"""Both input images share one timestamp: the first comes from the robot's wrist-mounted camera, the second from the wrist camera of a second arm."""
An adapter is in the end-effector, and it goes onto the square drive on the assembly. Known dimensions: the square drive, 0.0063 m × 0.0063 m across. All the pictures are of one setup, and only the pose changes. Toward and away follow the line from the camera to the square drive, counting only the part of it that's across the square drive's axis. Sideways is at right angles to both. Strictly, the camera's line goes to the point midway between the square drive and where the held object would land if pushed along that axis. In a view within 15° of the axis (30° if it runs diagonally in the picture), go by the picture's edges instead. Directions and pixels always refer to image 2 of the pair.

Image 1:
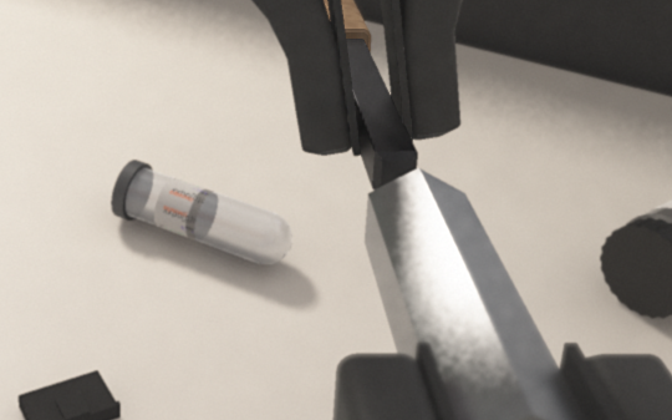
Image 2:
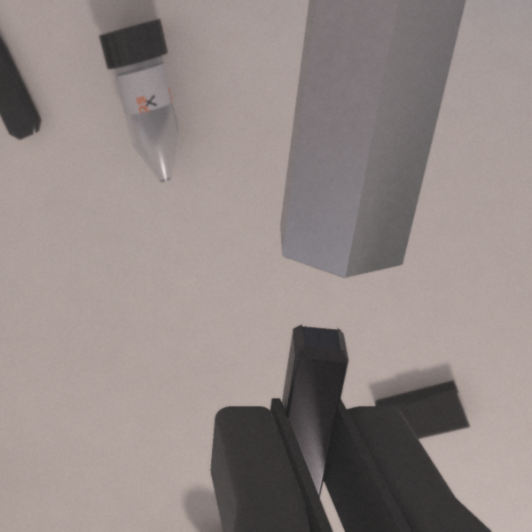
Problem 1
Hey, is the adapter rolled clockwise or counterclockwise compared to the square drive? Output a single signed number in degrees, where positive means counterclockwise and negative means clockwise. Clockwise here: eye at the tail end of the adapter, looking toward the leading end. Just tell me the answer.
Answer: 0

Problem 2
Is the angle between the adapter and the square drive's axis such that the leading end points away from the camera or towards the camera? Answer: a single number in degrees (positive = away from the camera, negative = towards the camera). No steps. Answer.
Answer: 0

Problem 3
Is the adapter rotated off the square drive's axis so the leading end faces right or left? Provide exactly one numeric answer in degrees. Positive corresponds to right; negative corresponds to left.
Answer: 0

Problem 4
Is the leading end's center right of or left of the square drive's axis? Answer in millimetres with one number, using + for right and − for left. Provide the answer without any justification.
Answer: 0
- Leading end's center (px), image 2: [337, 246]
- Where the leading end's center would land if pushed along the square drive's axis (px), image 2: [321, 337]

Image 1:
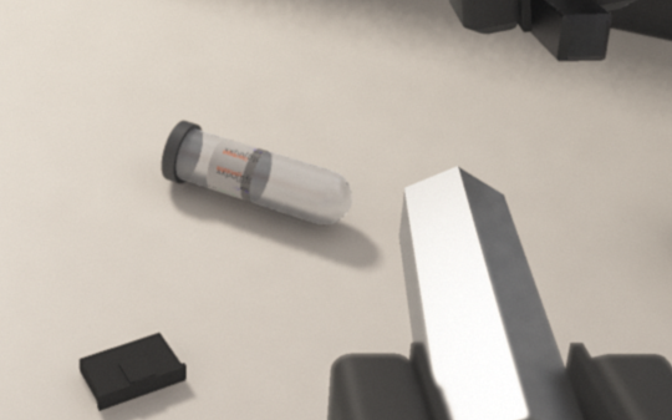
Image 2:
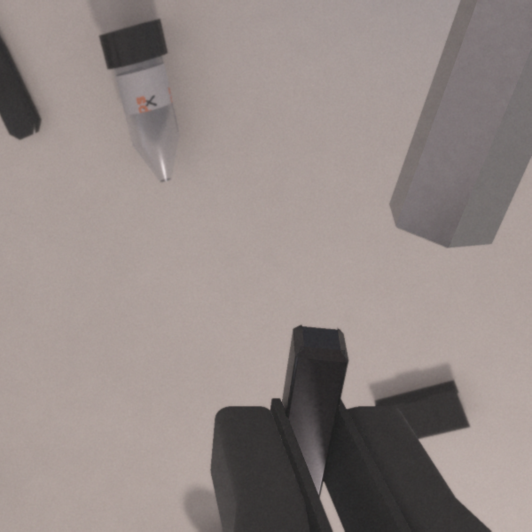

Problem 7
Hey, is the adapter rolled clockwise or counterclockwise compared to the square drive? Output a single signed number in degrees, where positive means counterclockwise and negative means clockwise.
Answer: -2

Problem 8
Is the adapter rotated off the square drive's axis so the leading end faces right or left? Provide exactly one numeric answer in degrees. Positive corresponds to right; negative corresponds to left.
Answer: -6

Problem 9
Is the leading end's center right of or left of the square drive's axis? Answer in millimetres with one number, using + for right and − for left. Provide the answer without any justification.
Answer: +11
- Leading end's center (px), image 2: [437, 224]
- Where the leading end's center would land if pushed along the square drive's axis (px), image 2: [428, 260]

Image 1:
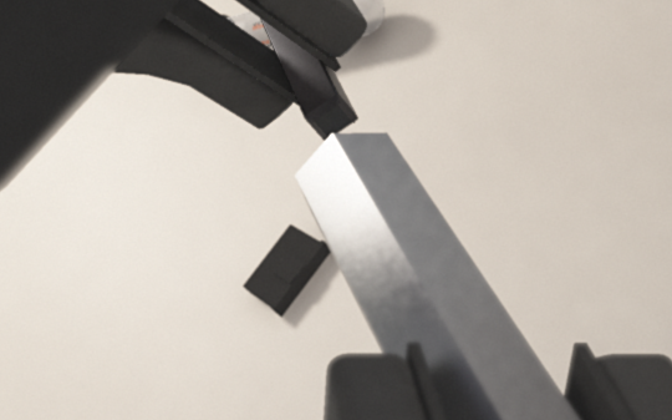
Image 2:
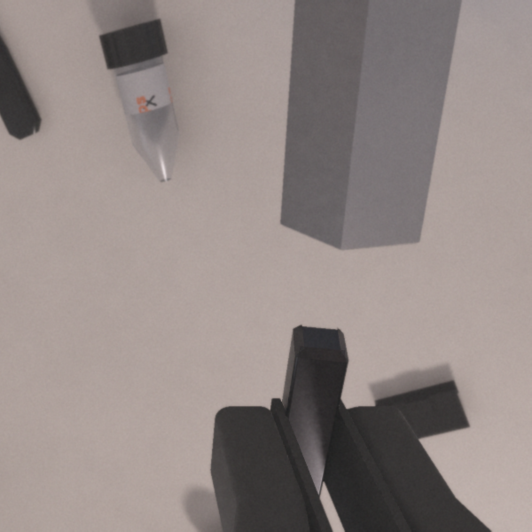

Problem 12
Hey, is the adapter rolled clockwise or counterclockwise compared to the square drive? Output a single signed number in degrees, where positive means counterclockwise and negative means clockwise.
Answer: -15

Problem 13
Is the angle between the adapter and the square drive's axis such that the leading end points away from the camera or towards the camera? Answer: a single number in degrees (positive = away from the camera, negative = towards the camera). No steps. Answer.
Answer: -1

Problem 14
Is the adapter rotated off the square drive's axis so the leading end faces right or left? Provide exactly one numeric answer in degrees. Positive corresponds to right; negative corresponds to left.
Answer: +3

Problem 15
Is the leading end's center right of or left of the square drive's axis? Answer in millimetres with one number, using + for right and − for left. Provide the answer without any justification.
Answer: +1
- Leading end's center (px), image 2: [352, 220]
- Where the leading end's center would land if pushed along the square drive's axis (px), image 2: [322, 378]

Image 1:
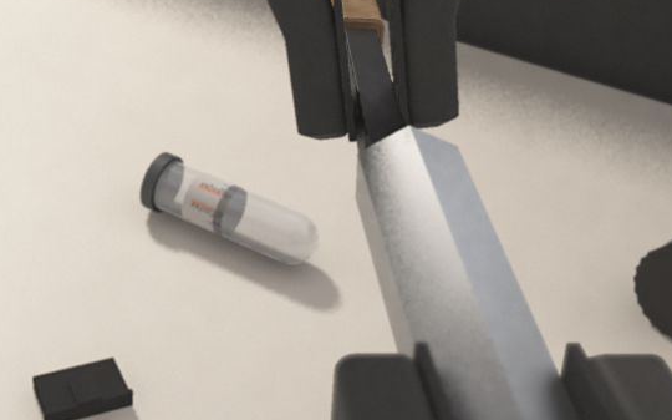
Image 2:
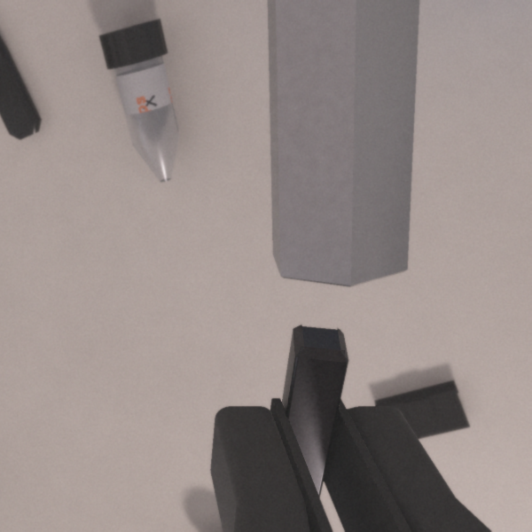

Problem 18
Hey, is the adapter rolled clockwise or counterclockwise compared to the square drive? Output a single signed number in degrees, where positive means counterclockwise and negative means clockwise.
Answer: +4

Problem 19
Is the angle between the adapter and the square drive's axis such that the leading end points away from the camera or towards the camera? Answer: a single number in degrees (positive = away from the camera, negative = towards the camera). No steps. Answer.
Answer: -10

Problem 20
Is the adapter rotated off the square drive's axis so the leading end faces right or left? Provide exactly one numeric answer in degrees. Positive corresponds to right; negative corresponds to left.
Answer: +9
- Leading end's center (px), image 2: [336, 264]
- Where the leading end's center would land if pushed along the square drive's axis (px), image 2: [318, 359]

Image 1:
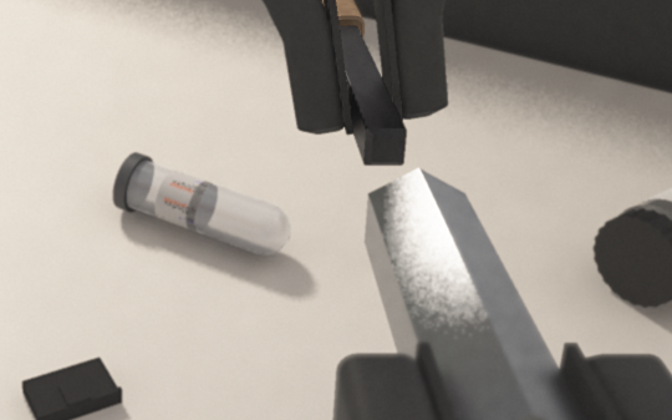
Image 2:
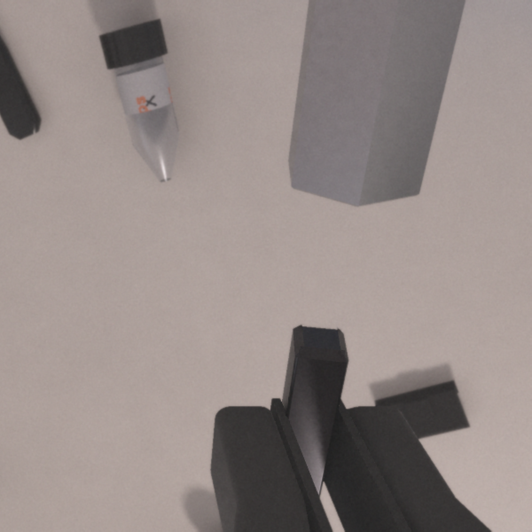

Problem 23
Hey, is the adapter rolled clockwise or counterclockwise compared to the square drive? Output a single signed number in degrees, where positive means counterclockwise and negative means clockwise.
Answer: 0

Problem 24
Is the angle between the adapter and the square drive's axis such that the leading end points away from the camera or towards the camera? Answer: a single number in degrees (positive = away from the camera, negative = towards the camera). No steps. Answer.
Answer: 0

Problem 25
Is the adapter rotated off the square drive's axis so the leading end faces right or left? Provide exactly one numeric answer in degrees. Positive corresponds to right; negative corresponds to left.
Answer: 0

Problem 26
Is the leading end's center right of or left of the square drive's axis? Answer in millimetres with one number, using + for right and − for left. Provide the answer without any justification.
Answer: 0
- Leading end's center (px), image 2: [349, 178]
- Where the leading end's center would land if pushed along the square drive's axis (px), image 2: [321, 337]

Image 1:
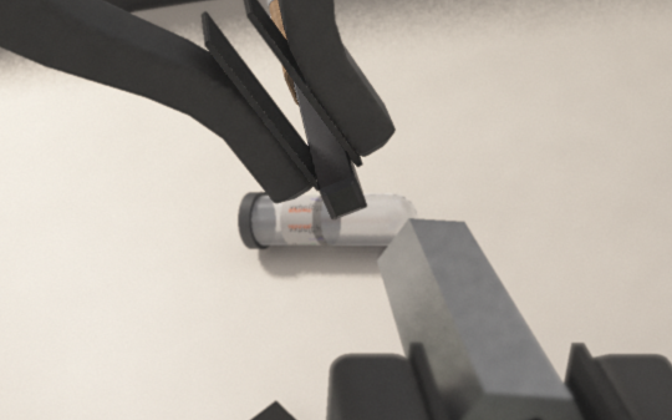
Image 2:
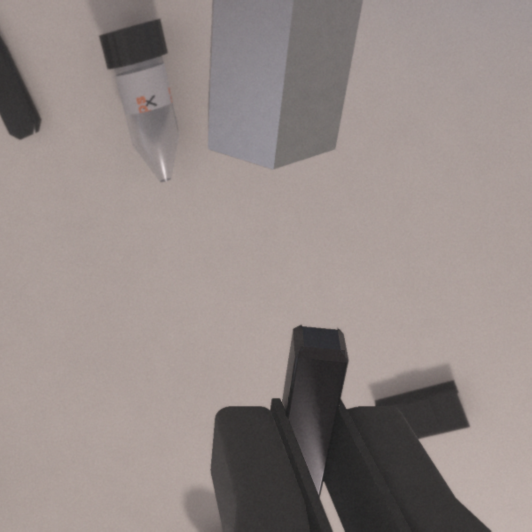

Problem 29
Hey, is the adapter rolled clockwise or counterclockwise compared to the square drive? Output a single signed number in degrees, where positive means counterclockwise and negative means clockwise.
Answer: +4

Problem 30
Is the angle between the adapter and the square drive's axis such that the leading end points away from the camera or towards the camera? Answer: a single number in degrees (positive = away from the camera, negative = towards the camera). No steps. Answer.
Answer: +11

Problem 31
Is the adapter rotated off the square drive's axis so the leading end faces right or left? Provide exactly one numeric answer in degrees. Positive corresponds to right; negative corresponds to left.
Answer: -1

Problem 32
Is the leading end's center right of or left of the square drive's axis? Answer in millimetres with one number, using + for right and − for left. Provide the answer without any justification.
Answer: -9
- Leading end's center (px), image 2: [268, 132]
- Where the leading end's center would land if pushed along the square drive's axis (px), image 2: [246, 333]
